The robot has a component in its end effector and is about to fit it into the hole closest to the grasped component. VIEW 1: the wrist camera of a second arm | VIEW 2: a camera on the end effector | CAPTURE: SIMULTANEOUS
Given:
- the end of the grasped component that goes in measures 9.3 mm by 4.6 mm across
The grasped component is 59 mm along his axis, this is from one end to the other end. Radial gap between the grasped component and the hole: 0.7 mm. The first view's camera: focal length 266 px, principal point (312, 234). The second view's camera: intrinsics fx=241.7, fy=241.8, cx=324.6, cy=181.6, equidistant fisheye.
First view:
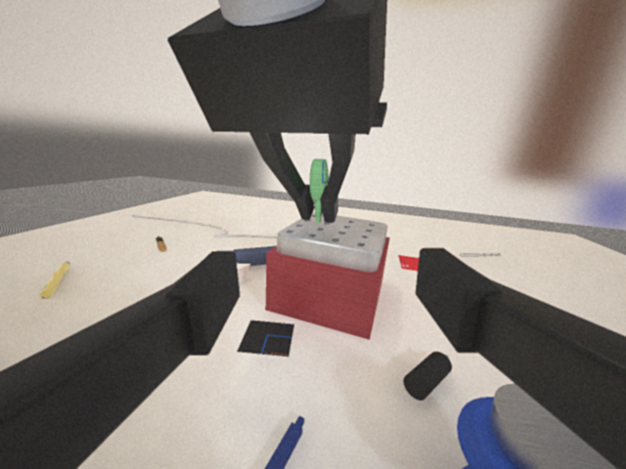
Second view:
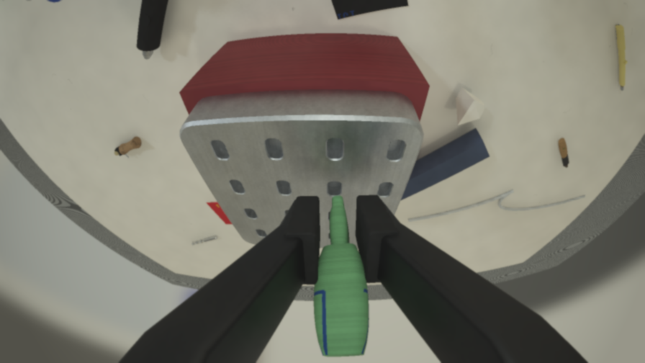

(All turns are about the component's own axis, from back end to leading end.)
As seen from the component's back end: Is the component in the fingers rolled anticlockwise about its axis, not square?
Yes
